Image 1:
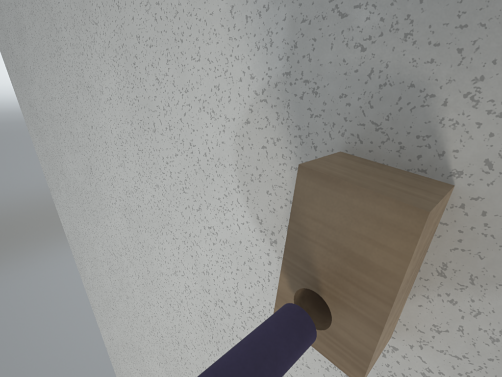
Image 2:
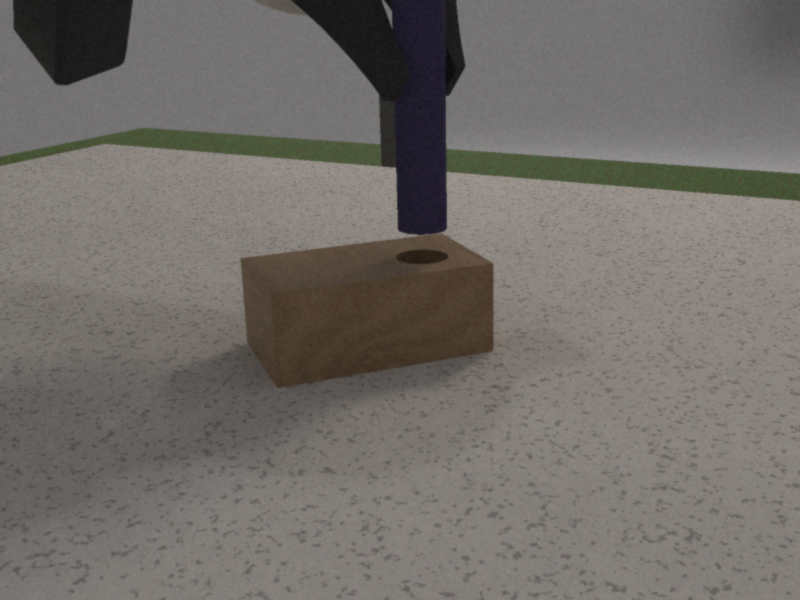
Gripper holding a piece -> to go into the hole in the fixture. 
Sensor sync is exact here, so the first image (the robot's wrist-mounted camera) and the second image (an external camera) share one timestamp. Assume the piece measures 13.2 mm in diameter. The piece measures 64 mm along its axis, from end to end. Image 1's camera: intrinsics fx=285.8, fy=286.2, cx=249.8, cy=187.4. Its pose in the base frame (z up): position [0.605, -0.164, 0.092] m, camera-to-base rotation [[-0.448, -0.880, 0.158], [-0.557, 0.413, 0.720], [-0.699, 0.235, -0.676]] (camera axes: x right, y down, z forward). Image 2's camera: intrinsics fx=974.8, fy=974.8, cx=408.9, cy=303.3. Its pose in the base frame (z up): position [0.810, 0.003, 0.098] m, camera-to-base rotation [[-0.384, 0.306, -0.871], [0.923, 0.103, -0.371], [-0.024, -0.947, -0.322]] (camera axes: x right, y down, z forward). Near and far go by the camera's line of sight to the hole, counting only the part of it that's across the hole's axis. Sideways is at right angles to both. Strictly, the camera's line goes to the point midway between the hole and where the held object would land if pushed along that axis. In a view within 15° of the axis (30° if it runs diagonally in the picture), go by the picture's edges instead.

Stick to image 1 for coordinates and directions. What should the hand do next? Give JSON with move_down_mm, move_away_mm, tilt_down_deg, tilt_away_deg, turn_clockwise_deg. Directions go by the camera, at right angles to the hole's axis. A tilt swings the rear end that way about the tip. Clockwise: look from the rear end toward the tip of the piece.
{"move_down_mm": -0.3, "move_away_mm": -0.3, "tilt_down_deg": 0, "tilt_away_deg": 0, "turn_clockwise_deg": 0}
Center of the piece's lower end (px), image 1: (297, 323)
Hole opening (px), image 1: (311, 309)
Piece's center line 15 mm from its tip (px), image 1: (265, 354)
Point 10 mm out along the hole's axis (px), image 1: (293, 326)
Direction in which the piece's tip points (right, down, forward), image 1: [0.70, -0.24, 0.67]
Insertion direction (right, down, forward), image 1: [0.70, -0.24, 0.68]
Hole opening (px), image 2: (421, 256)
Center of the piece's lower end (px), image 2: (422, 228)
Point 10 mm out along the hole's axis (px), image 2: (421, 220)
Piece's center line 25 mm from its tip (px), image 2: (420, 134)
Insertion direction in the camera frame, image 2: [0.02, 0.95, 0.32]
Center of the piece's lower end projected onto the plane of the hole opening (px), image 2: (423, 256)
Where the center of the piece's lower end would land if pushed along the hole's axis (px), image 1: (311, 310)
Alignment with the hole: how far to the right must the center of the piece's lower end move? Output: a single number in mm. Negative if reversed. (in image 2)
-0.3
